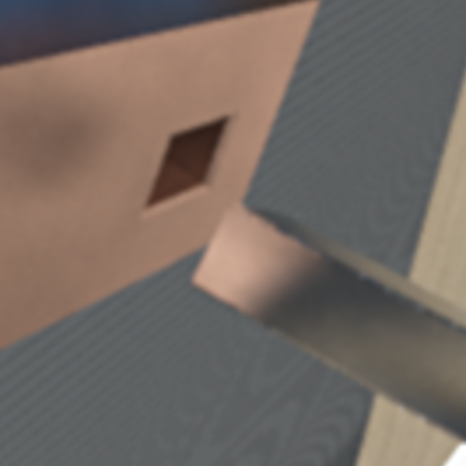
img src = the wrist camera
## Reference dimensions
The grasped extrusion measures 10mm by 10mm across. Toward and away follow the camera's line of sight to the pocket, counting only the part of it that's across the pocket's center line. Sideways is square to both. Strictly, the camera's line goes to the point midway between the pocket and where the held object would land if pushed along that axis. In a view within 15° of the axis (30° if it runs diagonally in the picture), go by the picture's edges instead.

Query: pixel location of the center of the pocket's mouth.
(191, 164)

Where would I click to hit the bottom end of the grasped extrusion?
(238, 247)

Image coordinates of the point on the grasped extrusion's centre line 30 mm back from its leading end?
(438, 358)

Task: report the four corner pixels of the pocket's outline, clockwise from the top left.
(173, 138), (234, 117), (207, 187), (146, 213)

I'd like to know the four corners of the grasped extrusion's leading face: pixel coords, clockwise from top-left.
(231, 203), (283, 212), (245, 290), (189, 285)

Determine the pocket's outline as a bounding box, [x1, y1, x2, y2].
[146, 117, 234, 213]

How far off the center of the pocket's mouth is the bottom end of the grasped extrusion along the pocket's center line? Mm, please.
13.9 mm

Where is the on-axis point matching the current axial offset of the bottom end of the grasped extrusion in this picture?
(276, 219)

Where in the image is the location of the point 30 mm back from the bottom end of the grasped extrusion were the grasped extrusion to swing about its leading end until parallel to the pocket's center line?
(444, 384)

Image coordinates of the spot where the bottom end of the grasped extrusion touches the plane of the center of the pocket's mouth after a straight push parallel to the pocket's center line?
(150, 189)

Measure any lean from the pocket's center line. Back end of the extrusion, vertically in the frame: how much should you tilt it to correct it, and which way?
4°, down

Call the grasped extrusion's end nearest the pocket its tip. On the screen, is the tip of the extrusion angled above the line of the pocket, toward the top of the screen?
No

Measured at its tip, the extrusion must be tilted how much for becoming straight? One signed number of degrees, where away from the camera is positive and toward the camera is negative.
-13°

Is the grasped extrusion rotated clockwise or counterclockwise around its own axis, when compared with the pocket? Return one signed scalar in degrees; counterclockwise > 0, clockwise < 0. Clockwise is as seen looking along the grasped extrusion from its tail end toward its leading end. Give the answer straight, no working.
-23

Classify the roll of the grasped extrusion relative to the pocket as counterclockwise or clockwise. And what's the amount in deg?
clockwise, 23°

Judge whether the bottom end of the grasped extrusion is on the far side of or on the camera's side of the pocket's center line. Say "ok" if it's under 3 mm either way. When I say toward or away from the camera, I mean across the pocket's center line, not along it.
camera's side

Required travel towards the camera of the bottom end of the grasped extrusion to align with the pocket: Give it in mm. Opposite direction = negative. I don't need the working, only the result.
-4.2
